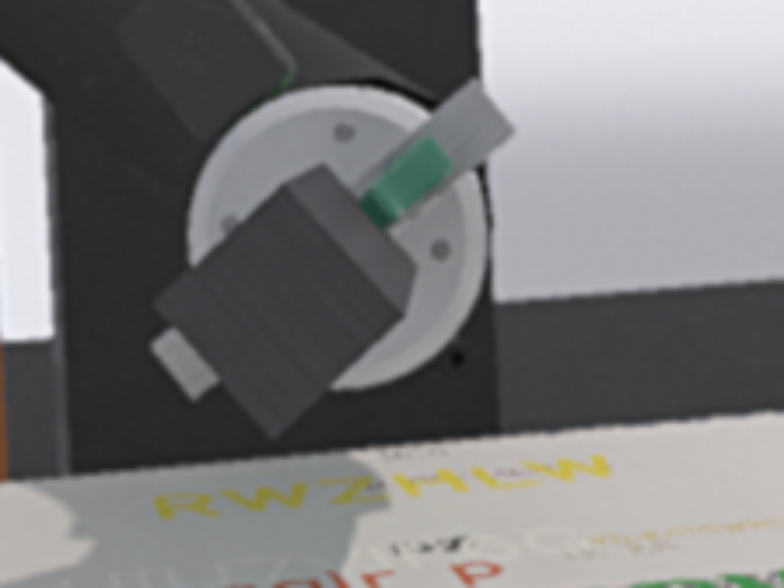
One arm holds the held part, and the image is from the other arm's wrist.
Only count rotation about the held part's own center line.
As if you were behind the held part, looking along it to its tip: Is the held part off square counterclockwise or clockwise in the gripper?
Clockwise

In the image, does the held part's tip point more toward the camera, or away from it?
Toward

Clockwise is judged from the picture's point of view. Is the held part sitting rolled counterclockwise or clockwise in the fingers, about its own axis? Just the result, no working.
Counterclockwise

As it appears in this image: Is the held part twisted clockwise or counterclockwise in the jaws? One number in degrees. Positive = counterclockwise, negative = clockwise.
3

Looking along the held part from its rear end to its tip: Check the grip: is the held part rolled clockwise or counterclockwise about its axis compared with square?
Clockwise
